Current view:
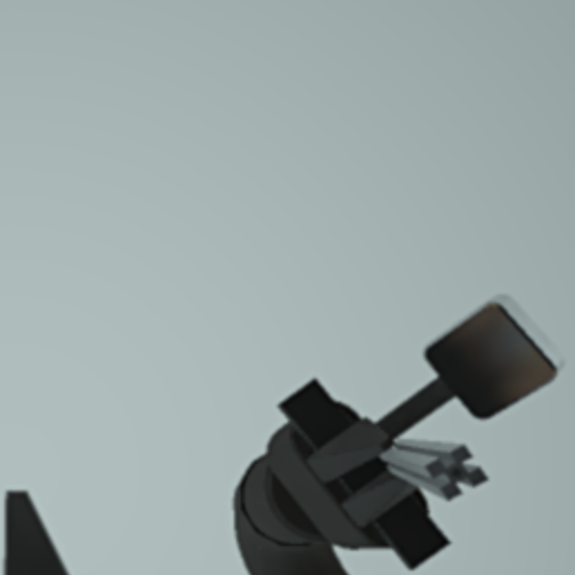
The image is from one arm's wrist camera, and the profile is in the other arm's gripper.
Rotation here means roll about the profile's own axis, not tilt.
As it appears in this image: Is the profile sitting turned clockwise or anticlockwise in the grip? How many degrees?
clockwise, 5°
